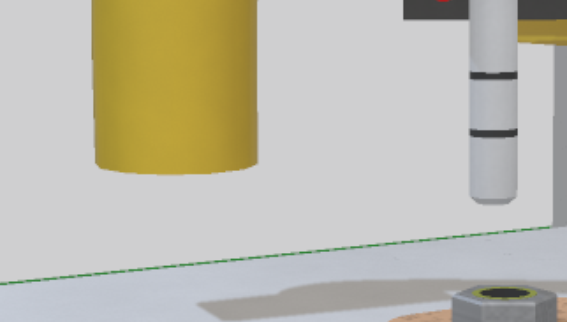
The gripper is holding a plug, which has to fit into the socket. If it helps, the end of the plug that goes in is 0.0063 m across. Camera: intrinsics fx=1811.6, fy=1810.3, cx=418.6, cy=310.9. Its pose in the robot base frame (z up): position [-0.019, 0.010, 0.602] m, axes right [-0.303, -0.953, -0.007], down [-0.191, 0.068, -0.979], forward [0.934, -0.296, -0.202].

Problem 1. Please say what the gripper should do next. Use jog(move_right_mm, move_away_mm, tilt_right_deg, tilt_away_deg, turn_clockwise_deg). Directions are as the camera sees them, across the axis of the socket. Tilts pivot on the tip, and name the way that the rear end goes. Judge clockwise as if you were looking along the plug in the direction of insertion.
jog(1.5, -0.1, 0, 0, 0)
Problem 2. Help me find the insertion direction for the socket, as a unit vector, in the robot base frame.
[0.00, 0.00, -1.00]
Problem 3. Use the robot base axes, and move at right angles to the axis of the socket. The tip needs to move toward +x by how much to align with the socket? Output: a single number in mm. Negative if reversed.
-0.7
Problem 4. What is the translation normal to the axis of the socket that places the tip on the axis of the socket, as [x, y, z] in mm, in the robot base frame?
[-0.7, -1.4, 0.0]
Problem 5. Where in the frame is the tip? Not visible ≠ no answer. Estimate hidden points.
(493, 202)
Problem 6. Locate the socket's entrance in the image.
(504, 293)
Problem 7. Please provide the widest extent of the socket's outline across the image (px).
51 px
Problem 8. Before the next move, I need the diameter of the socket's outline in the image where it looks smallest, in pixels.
10 px
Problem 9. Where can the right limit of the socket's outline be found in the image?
(530, 293)
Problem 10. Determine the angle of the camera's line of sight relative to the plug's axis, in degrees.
82°
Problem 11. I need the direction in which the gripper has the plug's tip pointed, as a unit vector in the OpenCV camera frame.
[0.01, 0.98, 0.20]
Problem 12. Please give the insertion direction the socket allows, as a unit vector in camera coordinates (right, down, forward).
[0.01, 0.98, 0.20]
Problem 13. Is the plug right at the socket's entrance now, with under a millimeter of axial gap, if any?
No
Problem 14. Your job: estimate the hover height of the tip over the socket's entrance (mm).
12.3 mm
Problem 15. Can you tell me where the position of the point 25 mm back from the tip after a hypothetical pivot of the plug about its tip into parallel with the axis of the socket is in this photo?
(493, 13)
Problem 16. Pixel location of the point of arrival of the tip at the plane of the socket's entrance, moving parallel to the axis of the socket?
(493, 293)
